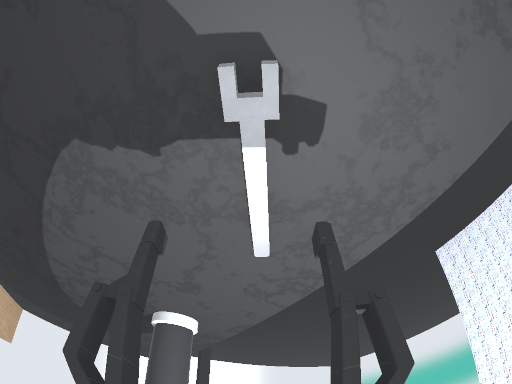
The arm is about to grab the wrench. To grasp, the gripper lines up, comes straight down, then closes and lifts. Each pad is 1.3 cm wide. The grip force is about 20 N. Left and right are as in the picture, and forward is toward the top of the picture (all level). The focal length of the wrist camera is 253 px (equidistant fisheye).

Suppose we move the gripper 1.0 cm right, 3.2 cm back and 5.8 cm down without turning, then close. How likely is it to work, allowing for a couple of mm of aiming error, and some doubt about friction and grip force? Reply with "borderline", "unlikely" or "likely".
borderline

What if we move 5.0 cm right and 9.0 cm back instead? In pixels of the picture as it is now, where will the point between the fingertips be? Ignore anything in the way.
[305, 297]

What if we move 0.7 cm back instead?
[238, 239]
